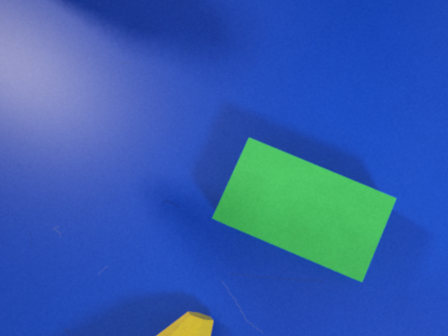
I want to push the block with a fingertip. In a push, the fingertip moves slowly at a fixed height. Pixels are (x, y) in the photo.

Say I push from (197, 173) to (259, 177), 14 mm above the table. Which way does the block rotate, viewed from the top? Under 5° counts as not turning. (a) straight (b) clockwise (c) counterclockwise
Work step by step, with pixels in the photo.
In the photo, it goes mostly right.
The center of mass is at (305, 212).
The push's line passes above the center of mass.
Pushing right, above the center of mass, turns it clockwise.
Answer: b
